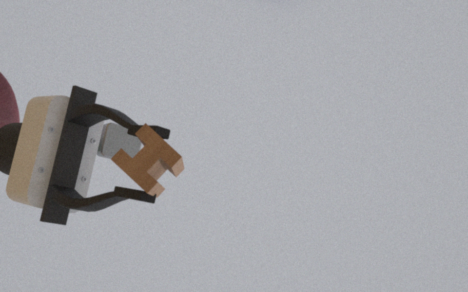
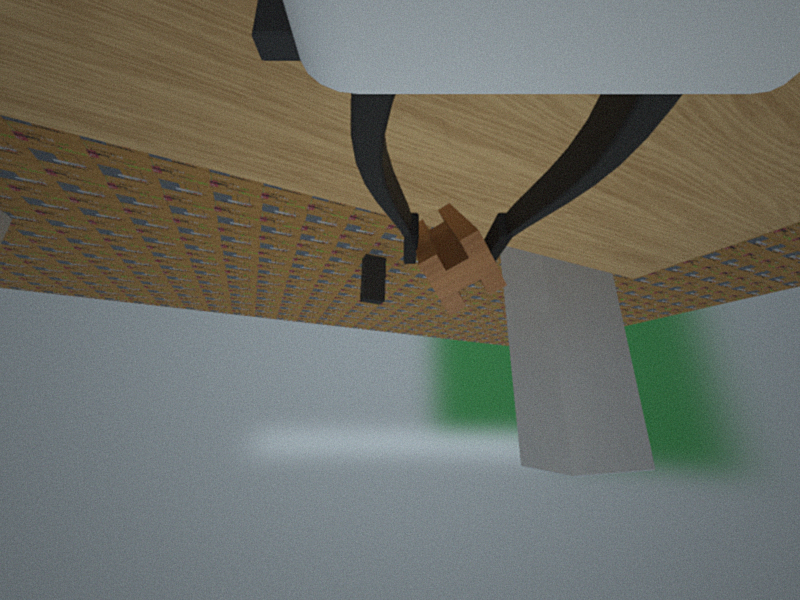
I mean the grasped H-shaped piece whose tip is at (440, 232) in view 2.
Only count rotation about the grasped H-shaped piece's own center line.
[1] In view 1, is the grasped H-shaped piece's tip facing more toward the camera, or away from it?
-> Toward
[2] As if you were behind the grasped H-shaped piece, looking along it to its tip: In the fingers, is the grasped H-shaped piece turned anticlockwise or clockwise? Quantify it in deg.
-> 31 degrees anticlockwise
